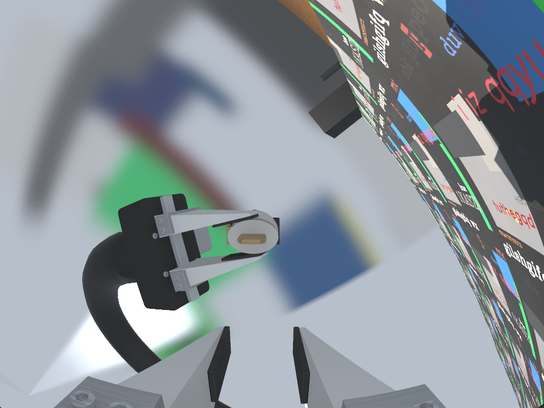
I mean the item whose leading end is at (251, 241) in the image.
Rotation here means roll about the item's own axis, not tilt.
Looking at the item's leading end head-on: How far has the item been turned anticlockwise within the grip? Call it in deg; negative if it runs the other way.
-14

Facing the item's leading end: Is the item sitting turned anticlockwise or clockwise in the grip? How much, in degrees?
clockwise, 14°

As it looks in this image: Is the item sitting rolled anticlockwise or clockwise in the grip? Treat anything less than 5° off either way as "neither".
clockwise

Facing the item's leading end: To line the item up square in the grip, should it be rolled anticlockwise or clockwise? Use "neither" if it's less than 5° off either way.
anticlockwise
